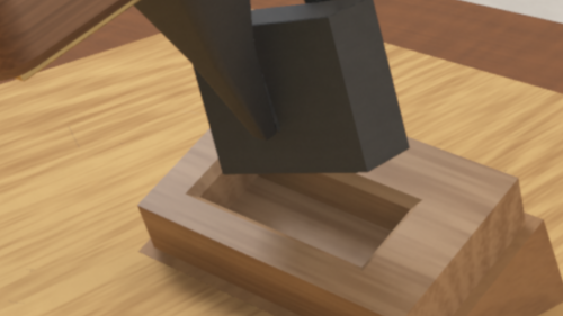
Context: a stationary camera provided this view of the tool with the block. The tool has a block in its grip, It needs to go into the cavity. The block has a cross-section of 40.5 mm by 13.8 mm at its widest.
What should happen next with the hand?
Tilt the block's rear end 30 degrees towards the camera, pivoting on its leading end. Turn it 3 degrees clockwise, as seen from its rear end. Shift the block 5 mm left and 6 mm away from the camera. Then guide it straight in.
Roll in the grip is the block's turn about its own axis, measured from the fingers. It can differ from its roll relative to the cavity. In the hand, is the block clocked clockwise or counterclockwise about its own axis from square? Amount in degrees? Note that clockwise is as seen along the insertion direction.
10 degrees counterclockwise
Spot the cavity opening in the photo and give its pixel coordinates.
(300, 196)
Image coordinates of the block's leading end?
(313, 162)
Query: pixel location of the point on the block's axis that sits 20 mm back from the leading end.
(289, 70)
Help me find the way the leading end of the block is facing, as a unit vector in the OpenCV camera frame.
[0.27, 0.93, 0.25]
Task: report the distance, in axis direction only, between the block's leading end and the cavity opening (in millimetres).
14
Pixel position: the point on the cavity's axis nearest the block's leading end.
(286, 150)
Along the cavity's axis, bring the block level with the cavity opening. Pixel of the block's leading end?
(326, 209)
